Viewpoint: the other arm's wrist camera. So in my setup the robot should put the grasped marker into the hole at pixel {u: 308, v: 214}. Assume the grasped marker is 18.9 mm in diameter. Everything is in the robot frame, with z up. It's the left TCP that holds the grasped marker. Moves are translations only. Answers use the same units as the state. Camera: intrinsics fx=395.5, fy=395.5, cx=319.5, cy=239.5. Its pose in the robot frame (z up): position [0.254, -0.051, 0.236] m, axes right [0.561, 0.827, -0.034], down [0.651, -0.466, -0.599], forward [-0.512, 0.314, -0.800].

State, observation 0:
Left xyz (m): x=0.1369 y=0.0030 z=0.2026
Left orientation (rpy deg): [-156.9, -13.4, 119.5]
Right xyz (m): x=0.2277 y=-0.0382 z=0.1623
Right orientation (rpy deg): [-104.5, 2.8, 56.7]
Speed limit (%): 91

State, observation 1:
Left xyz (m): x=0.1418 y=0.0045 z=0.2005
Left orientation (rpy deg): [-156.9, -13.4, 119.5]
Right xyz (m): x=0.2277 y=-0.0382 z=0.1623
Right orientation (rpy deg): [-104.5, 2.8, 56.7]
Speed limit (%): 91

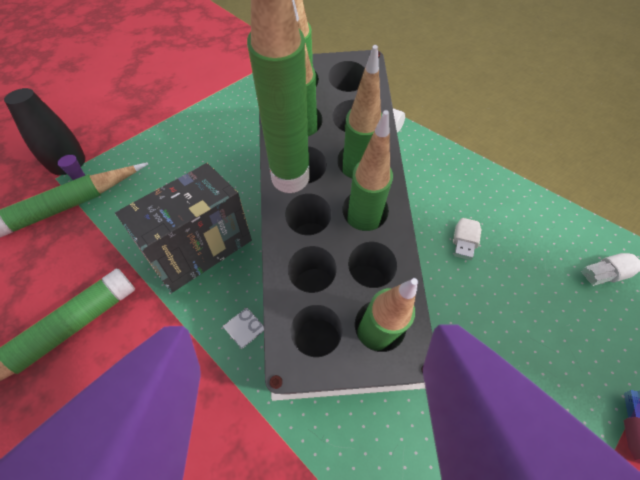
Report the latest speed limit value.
91%
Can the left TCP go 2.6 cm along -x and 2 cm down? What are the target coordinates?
x=0.1158 y=0.0045 z=0.1805
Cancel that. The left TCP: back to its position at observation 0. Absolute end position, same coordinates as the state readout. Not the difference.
x=0.1369 y=0.0030 z=0.2026
